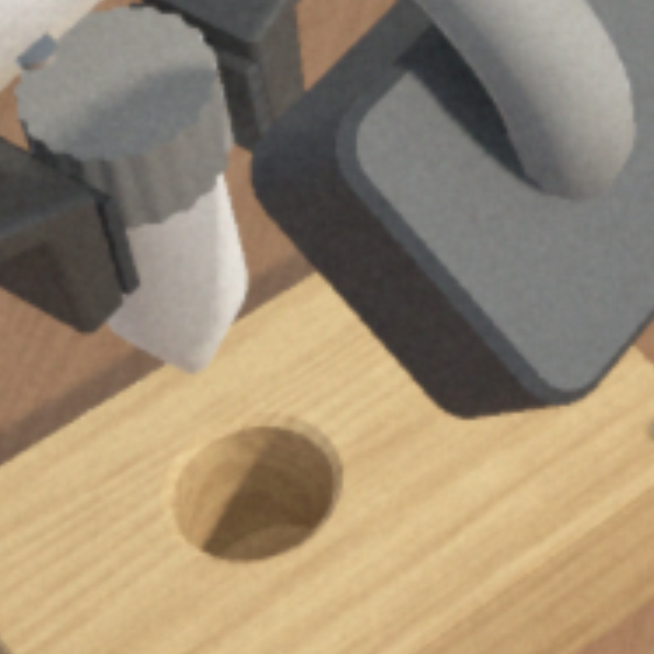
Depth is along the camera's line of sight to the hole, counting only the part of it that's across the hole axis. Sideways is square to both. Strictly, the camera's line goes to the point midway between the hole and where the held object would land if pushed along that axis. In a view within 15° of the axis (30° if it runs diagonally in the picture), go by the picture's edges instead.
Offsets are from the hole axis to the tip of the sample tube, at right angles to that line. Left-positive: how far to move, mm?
-3.4 mm
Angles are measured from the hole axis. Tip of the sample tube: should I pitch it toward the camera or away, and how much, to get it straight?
Toward, 3°
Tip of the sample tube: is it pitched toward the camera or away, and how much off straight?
Away, 3°
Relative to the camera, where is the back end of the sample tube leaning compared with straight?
Toward the camera
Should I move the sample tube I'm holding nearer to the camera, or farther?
I should move it nearer.
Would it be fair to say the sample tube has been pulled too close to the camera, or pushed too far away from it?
pushed
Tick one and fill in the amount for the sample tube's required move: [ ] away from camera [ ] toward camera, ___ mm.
Toward camera, 5.7 mm
